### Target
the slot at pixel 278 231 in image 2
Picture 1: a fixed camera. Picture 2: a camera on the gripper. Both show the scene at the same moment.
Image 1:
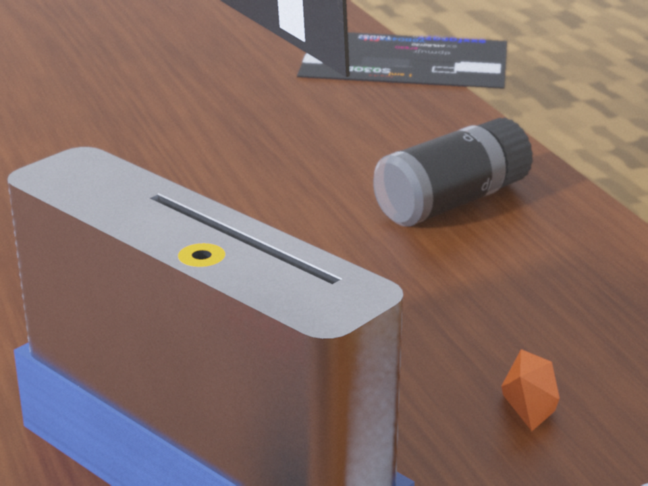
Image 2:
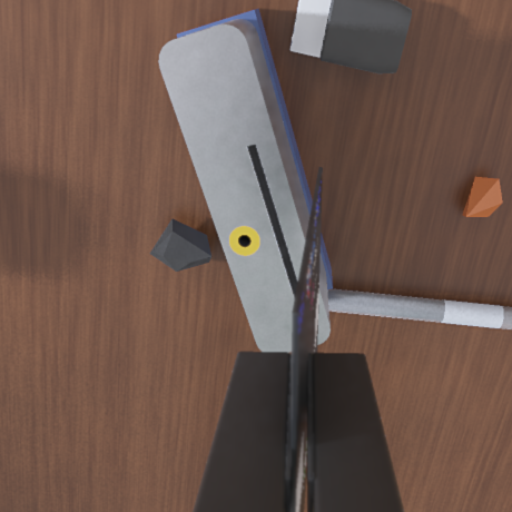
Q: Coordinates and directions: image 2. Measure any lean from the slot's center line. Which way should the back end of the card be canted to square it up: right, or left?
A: It should be canted right.

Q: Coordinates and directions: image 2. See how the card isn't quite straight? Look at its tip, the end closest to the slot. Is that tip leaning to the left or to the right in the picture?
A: Right

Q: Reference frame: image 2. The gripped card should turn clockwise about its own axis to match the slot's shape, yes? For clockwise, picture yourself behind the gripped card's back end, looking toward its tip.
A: No

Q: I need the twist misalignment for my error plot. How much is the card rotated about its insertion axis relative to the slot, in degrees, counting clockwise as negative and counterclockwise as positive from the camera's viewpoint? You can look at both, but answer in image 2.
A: -17°

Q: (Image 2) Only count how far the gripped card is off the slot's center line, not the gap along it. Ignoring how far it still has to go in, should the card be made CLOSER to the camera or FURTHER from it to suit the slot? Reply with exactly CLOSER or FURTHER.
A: FURTHER

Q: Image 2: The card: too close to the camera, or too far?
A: Too close

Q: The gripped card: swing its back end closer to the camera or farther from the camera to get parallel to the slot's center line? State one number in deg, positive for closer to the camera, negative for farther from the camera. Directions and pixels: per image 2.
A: 0
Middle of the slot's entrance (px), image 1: [239, 235]
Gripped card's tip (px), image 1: [278, 35]
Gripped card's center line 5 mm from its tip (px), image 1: [276, 11]
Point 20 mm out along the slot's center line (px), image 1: [236, 151]
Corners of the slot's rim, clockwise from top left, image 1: [148, 197], [157, 193], [341, 278], [332, 283]
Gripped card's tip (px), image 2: [318, 271]
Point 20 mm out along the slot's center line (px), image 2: [275, 253]
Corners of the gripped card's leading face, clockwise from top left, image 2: [318, 172], [322, 172], [317, 358], [314, 358]
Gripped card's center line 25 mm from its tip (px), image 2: [313, 311]
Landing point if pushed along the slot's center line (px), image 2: [315, 222]
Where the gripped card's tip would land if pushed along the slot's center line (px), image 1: [280, 216]

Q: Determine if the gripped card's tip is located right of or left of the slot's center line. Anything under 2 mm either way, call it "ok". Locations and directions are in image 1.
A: Right
